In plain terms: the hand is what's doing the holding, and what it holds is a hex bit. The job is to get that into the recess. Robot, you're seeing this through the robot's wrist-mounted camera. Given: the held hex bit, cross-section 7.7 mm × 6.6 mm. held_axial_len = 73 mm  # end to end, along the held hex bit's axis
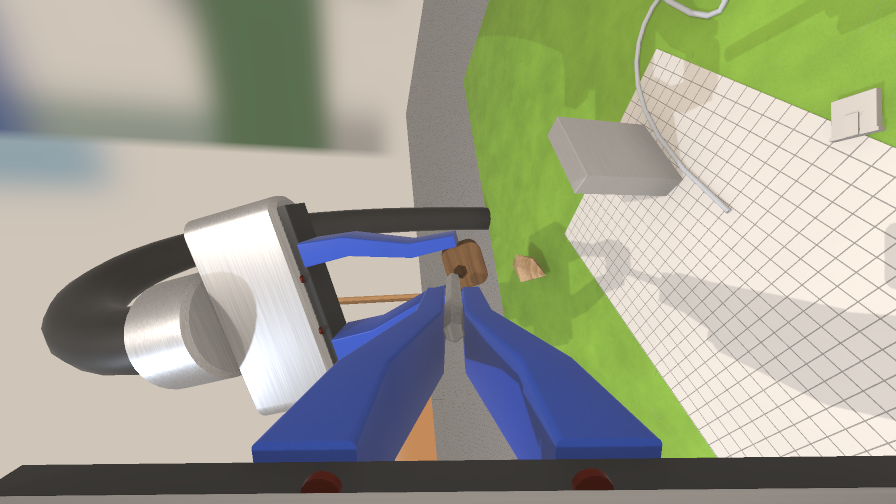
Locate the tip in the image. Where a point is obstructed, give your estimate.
(453, 279)
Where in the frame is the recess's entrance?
(460, 271)
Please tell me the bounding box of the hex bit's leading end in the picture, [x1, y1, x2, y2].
[447, 273, 458, 284]
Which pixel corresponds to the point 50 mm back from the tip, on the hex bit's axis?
(453, 310)
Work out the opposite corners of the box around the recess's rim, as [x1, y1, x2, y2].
[454, 265, 467, 278]
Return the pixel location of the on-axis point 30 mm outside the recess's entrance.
(465, 285)
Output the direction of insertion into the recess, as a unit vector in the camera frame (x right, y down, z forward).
[-0.04, -0.17, 0.98]
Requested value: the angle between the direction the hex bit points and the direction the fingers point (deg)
0°
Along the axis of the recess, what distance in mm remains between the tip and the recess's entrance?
Can't tell exactly when looking along the axis: roughly 0 to 15 mm. A look from the side would help.
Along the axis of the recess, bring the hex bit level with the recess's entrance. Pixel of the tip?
(452, 274)
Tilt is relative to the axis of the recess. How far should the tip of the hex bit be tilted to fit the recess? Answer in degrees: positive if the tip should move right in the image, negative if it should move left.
-2°
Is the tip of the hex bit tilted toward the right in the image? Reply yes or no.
yes
